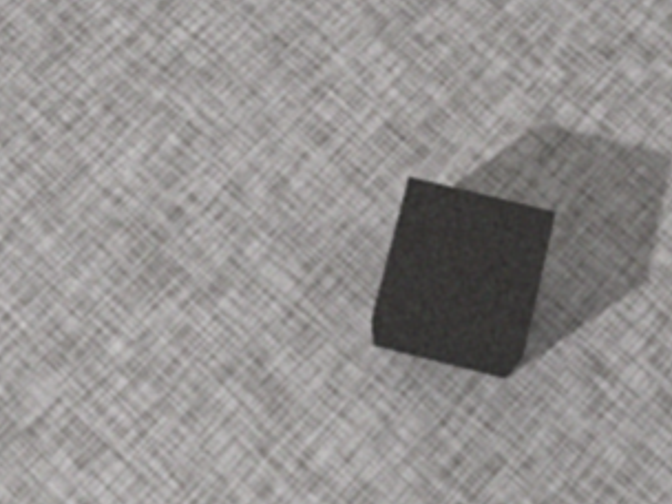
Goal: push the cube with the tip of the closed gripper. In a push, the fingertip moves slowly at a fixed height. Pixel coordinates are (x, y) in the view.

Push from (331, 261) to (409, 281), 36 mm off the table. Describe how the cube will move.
It slides, and turns counterclockwise by about 5° (seen from above).
